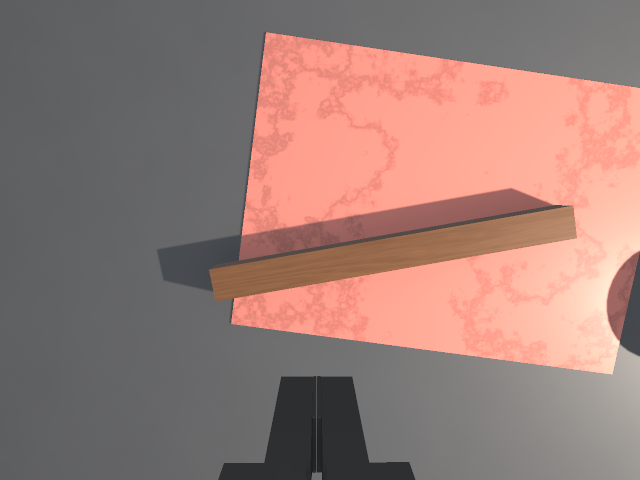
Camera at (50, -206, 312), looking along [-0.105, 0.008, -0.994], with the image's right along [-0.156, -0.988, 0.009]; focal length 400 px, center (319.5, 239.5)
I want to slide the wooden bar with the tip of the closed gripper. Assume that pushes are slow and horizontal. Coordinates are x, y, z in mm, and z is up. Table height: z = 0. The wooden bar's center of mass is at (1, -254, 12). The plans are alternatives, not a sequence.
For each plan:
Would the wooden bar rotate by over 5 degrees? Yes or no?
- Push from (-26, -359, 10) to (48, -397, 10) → Yes
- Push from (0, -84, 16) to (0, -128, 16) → No
